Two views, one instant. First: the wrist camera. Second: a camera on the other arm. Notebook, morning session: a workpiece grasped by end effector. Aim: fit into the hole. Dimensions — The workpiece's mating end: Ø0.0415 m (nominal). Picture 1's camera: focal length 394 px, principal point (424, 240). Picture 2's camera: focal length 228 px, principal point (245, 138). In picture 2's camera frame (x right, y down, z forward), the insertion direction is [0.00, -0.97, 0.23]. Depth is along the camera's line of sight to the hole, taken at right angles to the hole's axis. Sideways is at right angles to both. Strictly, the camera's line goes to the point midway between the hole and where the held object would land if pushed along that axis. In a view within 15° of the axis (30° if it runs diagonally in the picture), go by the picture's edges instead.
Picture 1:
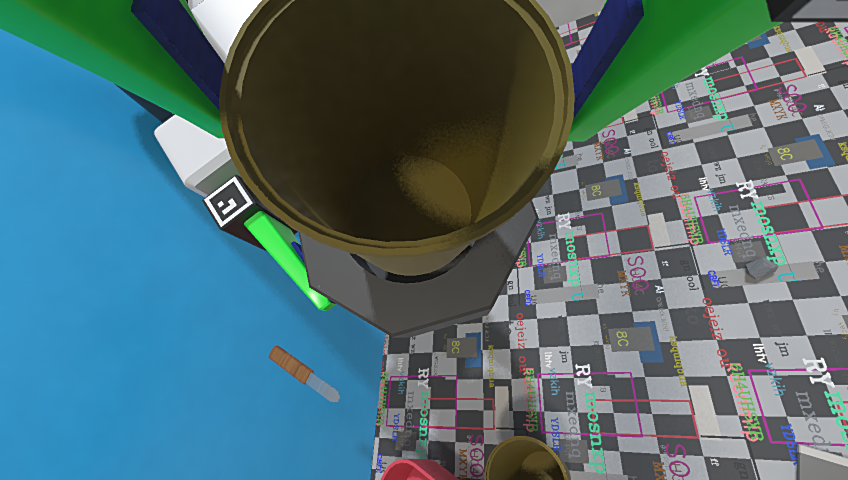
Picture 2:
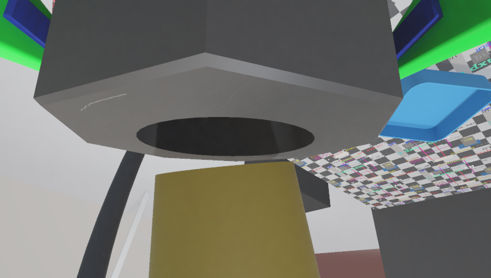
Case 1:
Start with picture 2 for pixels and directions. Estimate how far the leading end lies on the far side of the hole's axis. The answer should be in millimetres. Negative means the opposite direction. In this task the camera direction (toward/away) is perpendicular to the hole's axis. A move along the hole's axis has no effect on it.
3.7
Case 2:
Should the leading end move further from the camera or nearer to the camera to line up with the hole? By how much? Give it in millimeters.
nearer, 3.7 mm
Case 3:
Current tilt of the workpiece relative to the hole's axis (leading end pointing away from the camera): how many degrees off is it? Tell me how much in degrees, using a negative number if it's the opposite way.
-4
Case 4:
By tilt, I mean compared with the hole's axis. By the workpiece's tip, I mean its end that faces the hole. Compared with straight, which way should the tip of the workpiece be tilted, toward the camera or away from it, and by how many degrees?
Away from the camera, 4°
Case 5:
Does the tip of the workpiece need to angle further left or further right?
Further right
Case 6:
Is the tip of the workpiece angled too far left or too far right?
Too far left
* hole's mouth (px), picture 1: (409, 210)
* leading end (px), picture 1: (410, 212)
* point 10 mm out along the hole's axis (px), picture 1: (404, 201)
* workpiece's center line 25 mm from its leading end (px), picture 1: (407, 183)
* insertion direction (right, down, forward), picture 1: [0.12, 0.24, 0.96]
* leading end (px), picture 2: (226, 169)
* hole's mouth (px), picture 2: (228, 143)
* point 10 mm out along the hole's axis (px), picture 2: (227, 176)
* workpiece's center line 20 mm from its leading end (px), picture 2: (232, 236)
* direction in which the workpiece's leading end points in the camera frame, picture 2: [-0.10, -0.98, 0.16]
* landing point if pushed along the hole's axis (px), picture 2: (226, 145)
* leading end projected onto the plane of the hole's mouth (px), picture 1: (413, 219)
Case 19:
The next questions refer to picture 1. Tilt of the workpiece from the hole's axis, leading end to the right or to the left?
left
